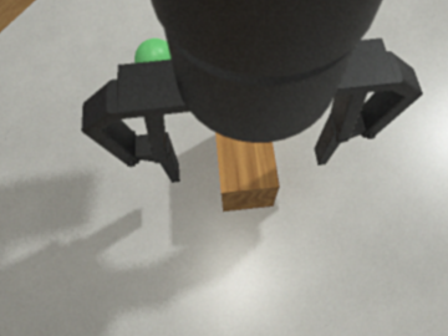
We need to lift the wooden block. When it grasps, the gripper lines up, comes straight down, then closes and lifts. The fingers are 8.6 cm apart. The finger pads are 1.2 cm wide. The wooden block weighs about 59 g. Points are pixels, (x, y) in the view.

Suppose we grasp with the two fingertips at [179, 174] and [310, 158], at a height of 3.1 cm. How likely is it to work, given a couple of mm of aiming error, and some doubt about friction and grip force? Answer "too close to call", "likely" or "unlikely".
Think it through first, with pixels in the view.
Way in: clear.
The fingers overlap it by 1.8 cm from their tips.
Width at the pads: 3.4 cm
Once gripped, the pads press on it head-on.
Weight: about 59 g
Center of mass: [243, 157], 0.8 cm horizontally from the middle of where it's gripped
The pads can hold that.
Answer: likely
